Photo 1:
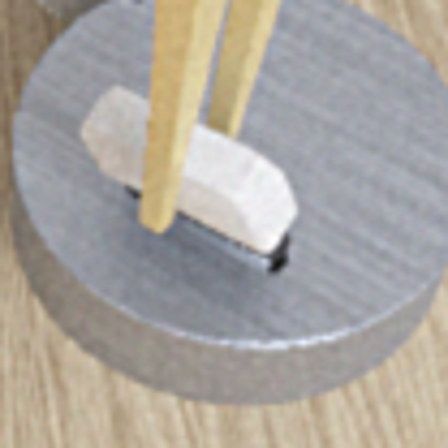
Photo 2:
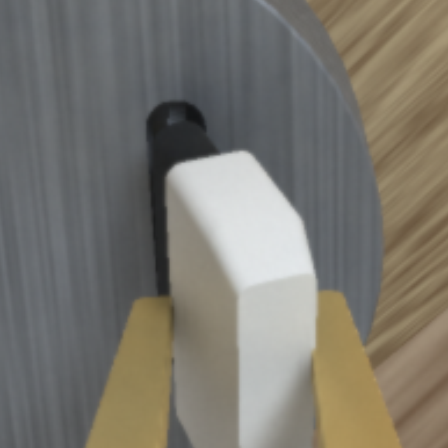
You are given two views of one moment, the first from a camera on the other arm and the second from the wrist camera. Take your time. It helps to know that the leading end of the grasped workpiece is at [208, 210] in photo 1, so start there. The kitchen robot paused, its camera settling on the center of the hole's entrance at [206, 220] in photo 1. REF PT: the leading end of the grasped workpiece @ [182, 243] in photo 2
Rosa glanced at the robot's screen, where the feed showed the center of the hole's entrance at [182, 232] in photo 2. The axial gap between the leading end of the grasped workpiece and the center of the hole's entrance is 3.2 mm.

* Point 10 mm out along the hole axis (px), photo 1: [212, 188]
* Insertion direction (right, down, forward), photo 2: [-0.02, -0.47, 0.88]

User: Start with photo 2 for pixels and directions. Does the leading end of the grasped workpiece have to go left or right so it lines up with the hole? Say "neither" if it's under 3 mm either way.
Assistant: neither
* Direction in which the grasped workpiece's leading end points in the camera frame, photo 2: [-0.37, -0.55, 0.75]
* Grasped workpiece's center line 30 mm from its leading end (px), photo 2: [274, 391]
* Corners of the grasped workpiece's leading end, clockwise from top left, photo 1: [142, 158], [296, 235], [276, 265], [123, 187]
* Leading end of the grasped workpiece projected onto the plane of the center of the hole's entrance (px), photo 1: [206, 220]

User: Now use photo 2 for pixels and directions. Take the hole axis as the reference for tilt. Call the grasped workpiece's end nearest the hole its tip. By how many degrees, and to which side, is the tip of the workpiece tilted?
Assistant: 21° to the left

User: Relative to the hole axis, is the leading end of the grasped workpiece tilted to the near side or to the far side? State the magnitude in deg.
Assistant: Near side, 6°

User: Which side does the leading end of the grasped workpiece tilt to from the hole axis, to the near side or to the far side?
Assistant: Near side
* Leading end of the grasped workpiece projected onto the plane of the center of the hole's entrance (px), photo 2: [182, 232]
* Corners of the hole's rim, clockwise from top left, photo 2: [144, 103], [204, 100], [217, 350], [161, 352]
